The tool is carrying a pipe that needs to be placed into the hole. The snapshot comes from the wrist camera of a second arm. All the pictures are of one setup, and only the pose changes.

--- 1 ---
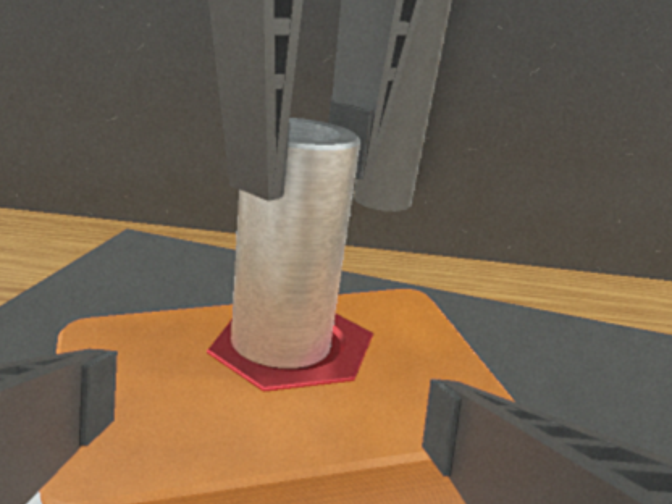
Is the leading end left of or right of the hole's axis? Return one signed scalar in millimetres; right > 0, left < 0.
-4

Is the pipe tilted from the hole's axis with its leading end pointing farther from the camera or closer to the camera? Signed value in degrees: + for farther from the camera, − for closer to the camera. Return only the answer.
-2.3

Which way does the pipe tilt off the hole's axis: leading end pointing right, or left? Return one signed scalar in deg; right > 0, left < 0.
-4.8
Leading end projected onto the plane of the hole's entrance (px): (280, 347)
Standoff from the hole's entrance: 2 mm

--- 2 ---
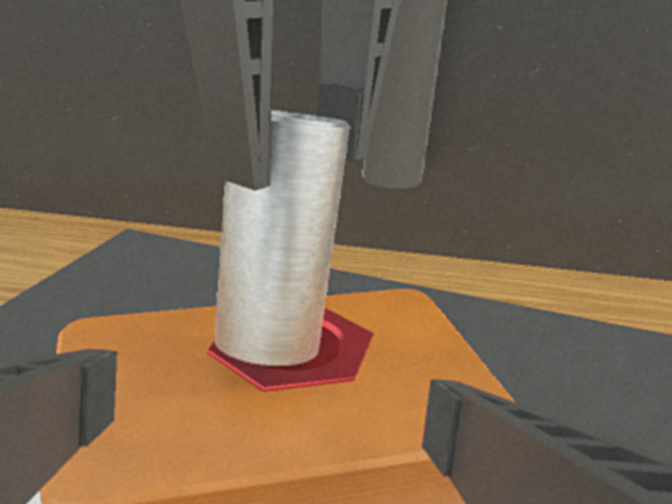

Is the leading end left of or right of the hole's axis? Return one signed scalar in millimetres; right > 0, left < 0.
-8

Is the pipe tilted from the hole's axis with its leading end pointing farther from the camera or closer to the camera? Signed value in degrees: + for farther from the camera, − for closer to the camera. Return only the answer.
-10.3

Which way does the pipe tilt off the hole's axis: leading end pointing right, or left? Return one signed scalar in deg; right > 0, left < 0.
-5.9
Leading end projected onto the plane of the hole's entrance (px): (267, 363)
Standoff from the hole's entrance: 8 mm

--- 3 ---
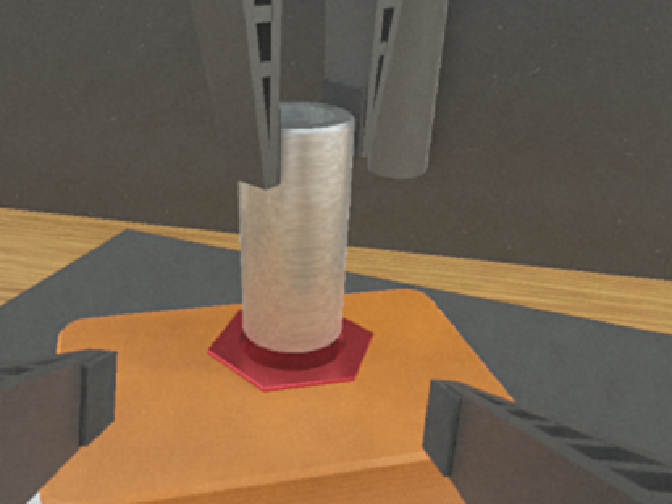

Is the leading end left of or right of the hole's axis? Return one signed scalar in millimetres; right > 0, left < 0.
0

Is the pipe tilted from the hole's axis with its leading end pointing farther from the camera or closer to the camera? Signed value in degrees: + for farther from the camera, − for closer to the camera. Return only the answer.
0.0

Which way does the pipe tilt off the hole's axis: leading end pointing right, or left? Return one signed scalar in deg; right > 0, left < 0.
0.0
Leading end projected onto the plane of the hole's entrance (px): (292, 340)
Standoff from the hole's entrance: 6 mm

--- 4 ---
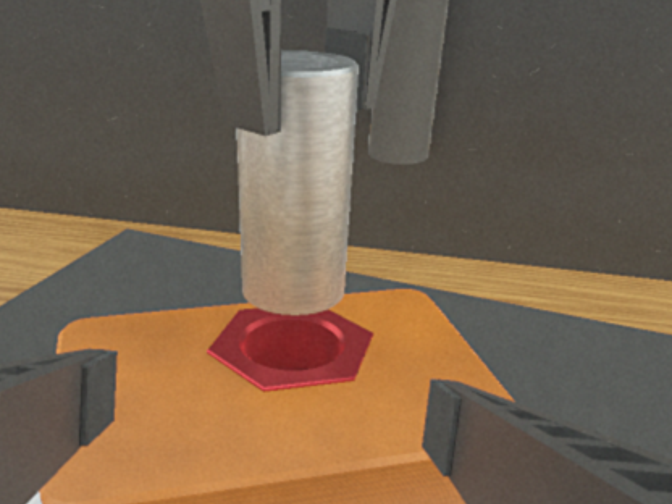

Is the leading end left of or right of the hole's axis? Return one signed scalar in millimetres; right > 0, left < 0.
0

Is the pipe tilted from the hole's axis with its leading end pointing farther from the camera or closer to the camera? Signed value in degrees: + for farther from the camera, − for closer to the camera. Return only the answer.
0.0

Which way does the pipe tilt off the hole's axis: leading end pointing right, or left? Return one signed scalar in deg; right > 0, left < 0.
0.0
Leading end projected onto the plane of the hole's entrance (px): (292, 340)
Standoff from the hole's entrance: 20 mm

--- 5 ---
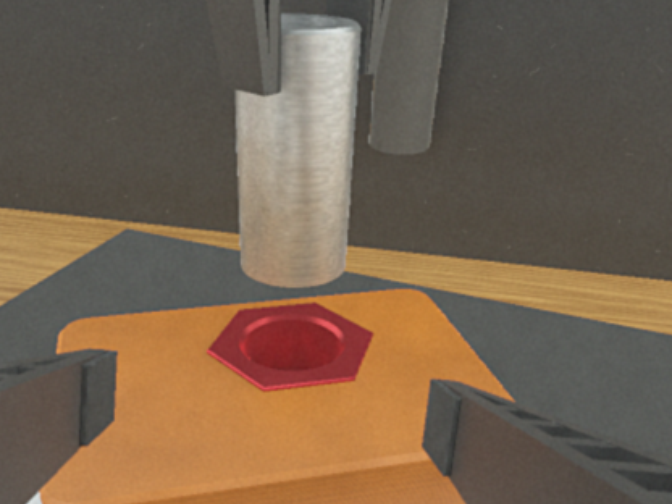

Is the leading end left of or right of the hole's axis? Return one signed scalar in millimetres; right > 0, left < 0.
0

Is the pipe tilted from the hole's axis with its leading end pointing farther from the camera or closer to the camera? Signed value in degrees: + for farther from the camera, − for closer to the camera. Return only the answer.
0.0

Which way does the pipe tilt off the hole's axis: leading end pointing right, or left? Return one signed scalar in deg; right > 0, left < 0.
0.0
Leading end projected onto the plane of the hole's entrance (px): (292, 340)
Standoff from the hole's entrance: 29 mm

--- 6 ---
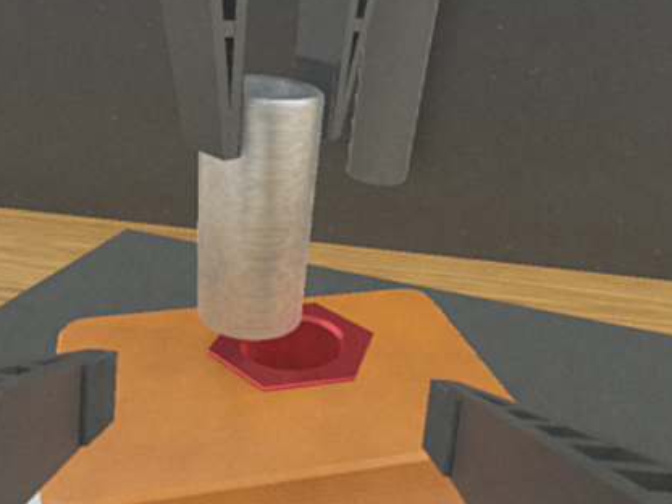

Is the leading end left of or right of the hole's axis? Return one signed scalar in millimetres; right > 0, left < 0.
-14

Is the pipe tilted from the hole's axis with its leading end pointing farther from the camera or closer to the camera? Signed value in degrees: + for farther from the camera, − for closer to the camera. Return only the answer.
-0.6

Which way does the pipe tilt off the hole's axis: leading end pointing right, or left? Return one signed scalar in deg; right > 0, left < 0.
-4.2
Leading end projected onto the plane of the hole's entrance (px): (250, 350)
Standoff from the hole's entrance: 15 mm

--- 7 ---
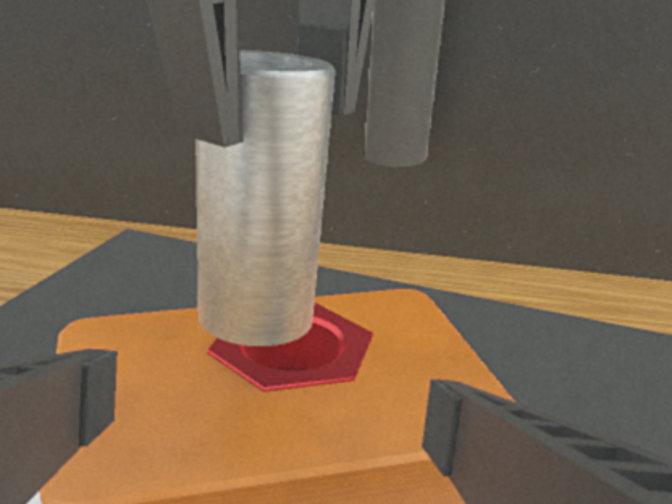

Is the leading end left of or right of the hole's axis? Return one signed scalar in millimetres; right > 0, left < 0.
-12

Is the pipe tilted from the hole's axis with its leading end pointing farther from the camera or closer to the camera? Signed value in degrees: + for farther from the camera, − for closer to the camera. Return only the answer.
-2.0

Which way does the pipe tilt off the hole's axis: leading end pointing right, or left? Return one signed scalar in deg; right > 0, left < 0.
-3.0
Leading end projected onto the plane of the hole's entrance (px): (257, 382)
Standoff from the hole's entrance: 24 mm

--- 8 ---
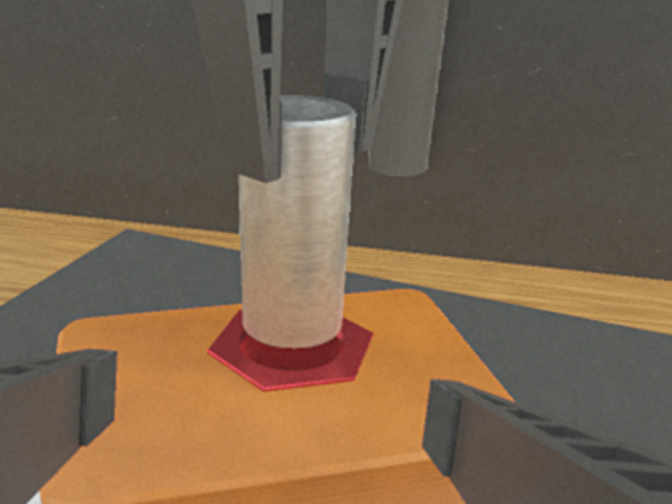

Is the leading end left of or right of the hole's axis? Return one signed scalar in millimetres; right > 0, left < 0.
0

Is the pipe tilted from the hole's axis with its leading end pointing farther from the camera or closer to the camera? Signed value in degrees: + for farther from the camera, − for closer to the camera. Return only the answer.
-0.2

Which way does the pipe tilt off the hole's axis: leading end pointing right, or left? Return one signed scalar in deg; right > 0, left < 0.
-0.2
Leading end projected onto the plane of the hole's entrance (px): (292, 340)
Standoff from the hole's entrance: 8 mm
